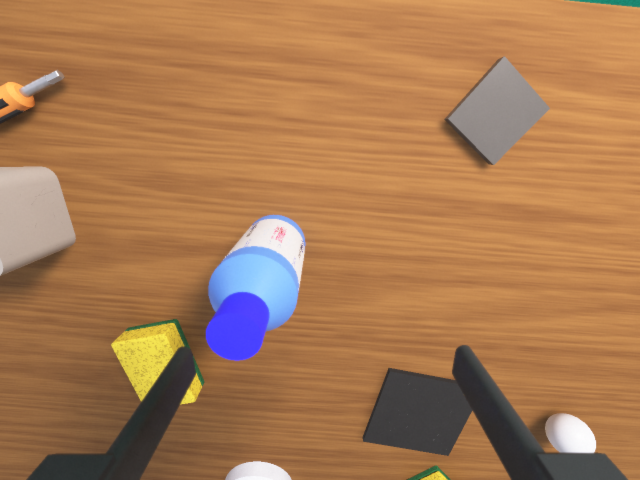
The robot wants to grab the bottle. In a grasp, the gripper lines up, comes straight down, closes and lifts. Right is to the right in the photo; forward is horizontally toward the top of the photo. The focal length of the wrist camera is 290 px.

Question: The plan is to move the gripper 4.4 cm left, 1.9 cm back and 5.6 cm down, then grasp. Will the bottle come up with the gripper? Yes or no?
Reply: Yes

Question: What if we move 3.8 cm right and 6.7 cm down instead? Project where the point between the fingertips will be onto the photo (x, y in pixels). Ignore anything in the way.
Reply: (387, 279)

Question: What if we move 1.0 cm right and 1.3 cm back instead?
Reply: (348, 387)

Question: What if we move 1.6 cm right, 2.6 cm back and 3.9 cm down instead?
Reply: (353, 347)

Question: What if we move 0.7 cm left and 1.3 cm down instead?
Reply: (305, 338)

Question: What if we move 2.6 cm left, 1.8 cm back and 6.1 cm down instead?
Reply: (278, 310)

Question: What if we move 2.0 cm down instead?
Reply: (323, 327)

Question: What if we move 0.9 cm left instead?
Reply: (298, 360)

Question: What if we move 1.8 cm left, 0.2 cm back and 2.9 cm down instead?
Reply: (284, 319)
